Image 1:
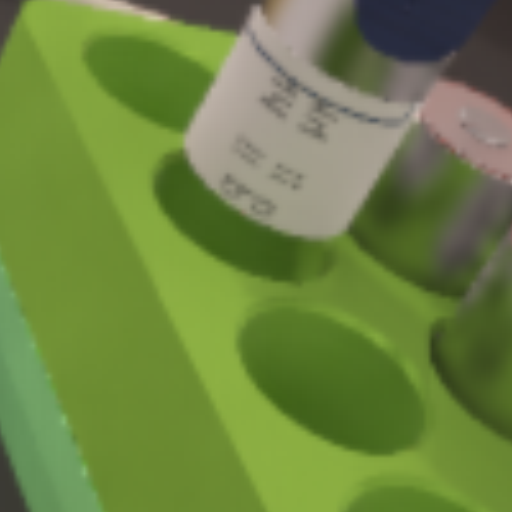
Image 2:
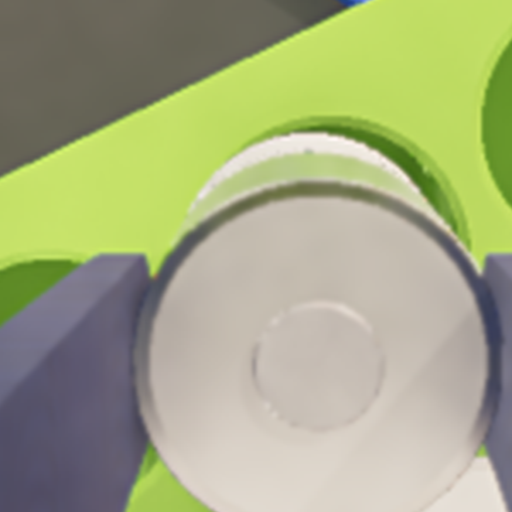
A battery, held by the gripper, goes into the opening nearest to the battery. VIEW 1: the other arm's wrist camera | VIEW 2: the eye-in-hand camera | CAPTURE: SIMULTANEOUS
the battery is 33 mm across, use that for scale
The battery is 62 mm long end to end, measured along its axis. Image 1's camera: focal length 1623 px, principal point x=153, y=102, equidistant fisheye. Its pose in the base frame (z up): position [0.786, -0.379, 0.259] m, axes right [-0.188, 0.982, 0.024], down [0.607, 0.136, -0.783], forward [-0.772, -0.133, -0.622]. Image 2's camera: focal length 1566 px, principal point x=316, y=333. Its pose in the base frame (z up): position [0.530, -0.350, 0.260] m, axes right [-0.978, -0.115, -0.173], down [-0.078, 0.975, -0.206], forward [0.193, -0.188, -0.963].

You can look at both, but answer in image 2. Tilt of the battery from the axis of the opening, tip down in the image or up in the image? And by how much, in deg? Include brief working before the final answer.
Tip at x=309, y=265
50 mm back along its center line: x=316, y=341
If it were straight, that would be at x=307, y=330
The difference has a component of 10.7 px down in the image
At about 10.38 px/mm, that's 10.7 / 10.38 = 1.0 mm
Its back end leans asin(1.0 / 50) = 1° that way, so its tip points up in the image
Answer: 1° up

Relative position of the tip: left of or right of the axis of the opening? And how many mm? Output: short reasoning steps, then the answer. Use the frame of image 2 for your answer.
Tip at x=309, y=265, opening at x=330, y=257
Gap along the axis ≈ 9.9 mm
Pushed straight in, it lands at x=309, y=255
Its miss has a component of 20.6 px left
Scale that way ≈ 7.54 px/mm
Offset = 20.6 / 7.54 = 2.7 mm
Answer: 2.7 mm left
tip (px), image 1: x=267, y=178
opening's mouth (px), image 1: x=244, y=213
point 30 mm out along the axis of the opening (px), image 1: x=319, y=81
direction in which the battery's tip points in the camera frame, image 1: [-0.42, 0.79, 0.44]
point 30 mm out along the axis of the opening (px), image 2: x=332, y=288
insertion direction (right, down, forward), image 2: [0.00, -0.17, 0.99]
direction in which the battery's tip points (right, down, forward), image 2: [-0.02, -0.19, 0.98]
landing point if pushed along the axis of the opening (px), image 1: x=243, y=221
